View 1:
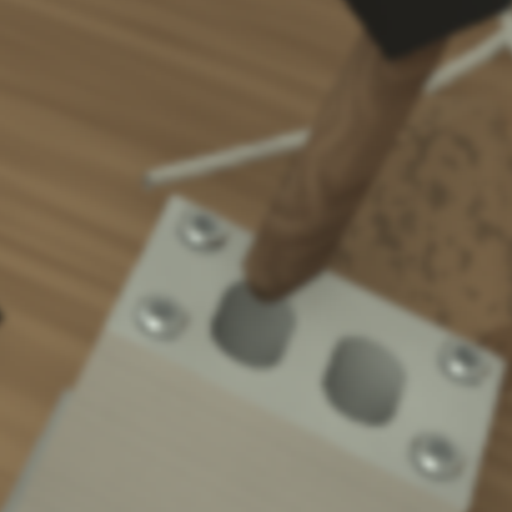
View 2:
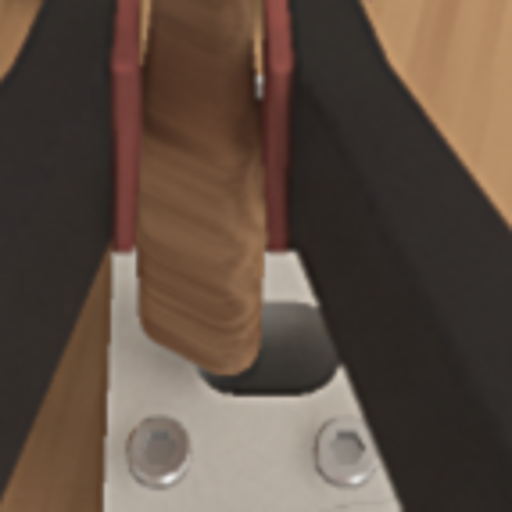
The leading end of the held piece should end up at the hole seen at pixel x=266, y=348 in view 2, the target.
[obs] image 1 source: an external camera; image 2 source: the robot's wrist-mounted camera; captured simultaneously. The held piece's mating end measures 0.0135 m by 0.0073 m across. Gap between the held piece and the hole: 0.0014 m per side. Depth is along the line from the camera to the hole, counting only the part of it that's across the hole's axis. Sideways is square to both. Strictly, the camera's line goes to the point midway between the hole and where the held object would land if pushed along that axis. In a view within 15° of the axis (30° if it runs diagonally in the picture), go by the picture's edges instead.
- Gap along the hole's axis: 0.9 mm
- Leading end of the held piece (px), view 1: (271, 287)
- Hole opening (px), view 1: (253, 324)
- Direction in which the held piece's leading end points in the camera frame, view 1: [-0.34, 0.77, 0.54]
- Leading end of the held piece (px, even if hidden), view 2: (199, 342)
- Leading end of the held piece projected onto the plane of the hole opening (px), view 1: (269, 292)
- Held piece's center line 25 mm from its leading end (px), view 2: (199, 235)
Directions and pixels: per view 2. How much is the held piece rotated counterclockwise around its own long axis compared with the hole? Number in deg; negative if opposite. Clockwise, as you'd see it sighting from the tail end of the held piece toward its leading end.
-27
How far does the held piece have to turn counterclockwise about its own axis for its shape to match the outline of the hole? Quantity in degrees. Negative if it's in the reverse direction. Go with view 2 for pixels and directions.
27
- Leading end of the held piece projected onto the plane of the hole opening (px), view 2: (199, 345)
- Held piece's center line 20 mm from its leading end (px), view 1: (332, 174)
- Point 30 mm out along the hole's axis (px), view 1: (347, 149)
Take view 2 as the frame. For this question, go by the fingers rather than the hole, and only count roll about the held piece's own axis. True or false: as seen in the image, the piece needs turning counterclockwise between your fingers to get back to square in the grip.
True
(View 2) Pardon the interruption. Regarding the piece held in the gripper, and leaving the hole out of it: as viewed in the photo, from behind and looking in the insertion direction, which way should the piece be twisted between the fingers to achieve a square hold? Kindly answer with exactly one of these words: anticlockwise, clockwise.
anticlockwise
